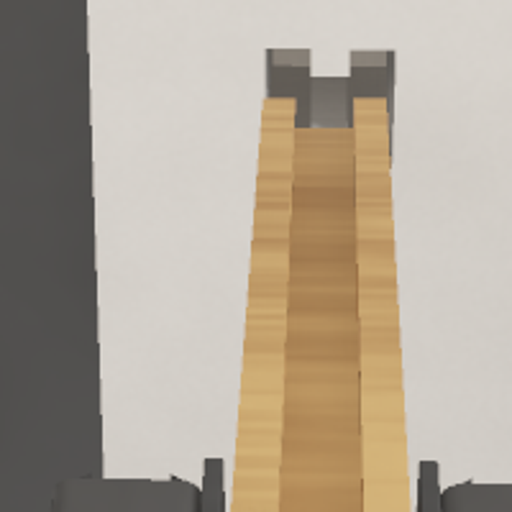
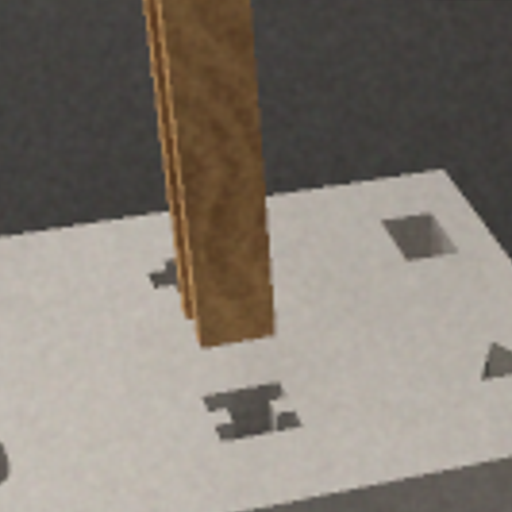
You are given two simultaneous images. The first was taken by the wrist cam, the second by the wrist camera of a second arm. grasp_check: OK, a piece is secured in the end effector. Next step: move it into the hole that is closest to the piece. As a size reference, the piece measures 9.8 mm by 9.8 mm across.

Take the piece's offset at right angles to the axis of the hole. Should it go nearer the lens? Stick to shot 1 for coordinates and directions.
No
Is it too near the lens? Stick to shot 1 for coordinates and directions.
Yes
